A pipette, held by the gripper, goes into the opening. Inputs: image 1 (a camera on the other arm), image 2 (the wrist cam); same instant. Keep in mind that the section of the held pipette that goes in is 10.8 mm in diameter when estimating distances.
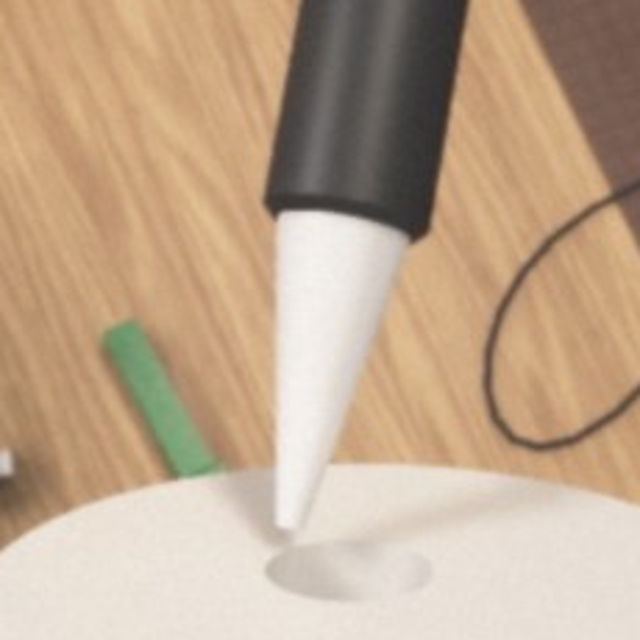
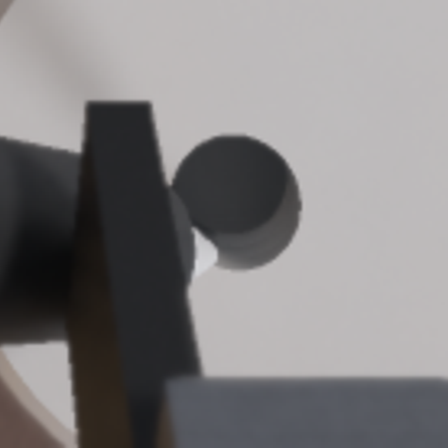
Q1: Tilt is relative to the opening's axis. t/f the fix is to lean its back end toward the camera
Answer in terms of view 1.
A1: true

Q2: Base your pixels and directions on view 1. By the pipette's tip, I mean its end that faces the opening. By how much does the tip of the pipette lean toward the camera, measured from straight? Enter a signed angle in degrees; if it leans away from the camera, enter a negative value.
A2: 17.5°

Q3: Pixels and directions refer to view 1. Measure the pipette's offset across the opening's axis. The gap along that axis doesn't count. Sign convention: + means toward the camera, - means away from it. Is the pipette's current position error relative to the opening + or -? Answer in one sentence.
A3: The error is -.

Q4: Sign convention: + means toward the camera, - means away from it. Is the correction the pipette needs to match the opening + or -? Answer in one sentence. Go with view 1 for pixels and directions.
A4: The correction is +.

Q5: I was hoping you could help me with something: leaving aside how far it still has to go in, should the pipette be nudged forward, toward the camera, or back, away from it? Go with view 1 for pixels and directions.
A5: forward

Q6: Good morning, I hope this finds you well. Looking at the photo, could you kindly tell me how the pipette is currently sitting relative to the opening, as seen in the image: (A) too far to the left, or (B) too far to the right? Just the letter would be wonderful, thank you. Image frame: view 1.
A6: A

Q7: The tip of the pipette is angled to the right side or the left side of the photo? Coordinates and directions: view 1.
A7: It is angled to the left side.

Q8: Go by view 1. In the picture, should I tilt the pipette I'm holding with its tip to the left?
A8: No

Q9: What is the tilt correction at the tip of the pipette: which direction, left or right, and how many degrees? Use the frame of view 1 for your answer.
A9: Right, 9.6°
